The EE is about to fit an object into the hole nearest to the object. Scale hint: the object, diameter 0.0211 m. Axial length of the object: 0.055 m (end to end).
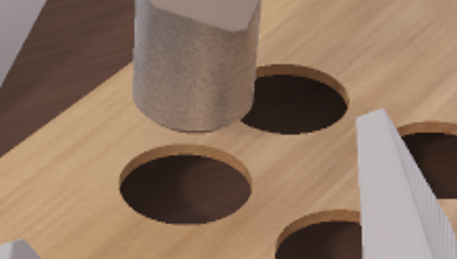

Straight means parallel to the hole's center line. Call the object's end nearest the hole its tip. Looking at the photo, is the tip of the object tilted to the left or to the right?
To the left.
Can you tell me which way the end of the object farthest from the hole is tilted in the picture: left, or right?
Right
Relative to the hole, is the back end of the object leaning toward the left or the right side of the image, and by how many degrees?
Toward the right side, 2 degrees
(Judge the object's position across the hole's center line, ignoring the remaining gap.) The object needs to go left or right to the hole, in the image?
Left
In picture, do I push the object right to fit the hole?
No
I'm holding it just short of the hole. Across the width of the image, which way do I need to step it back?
To the left.
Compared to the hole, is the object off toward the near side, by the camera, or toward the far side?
Toward the far side, 6.6 mm.
